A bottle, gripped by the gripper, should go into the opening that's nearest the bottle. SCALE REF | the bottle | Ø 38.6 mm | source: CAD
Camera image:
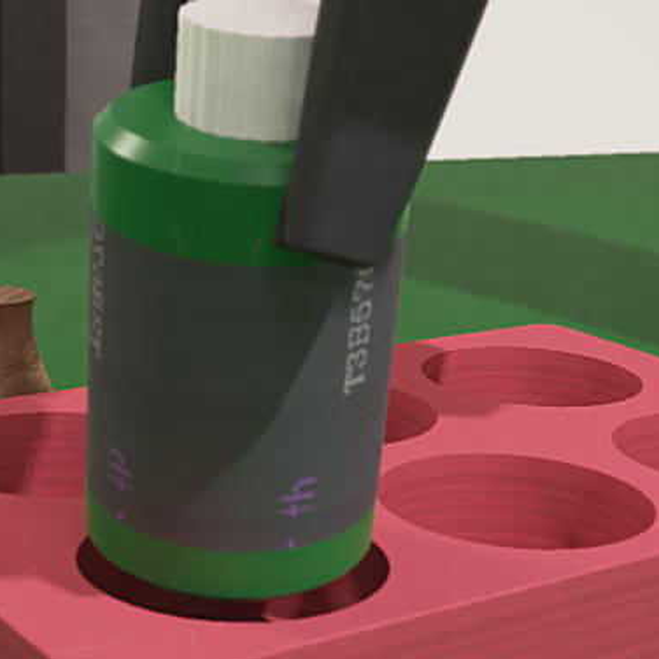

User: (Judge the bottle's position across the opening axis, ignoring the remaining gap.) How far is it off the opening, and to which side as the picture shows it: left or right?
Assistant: 1 mm to the left
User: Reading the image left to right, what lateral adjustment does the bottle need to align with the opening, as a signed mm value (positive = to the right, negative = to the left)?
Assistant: +1 mm
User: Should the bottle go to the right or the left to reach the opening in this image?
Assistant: The right
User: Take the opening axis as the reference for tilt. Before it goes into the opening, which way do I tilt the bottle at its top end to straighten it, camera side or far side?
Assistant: Far side
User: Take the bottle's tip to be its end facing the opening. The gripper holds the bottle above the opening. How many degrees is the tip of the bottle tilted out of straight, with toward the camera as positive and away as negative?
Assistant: -10°
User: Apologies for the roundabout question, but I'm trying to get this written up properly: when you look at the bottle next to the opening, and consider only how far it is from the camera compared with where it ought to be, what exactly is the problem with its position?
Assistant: It's too far from the camera
